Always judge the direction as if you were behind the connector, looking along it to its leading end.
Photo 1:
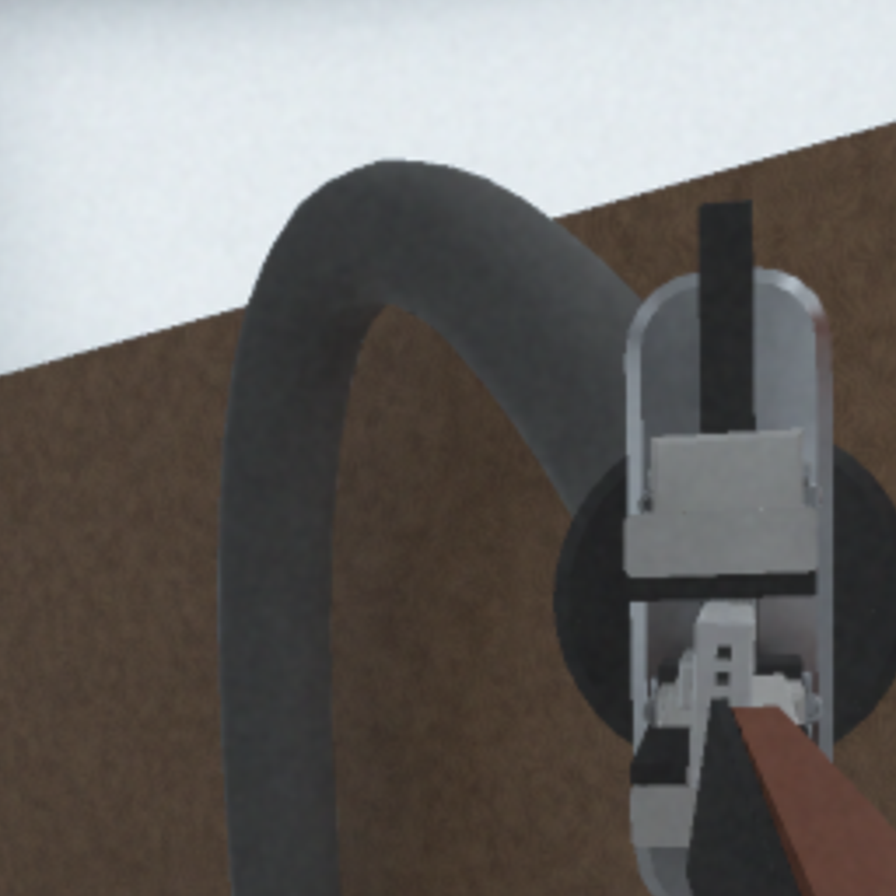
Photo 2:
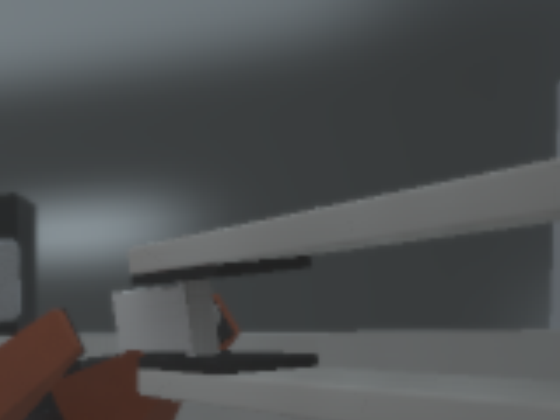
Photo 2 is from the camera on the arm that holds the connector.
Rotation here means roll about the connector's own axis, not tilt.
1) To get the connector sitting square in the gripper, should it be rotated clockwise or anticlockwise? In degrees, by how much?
4 degrees clockwise
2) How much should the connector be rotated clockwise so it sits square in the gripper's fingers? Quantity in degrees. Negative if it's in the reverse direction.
4
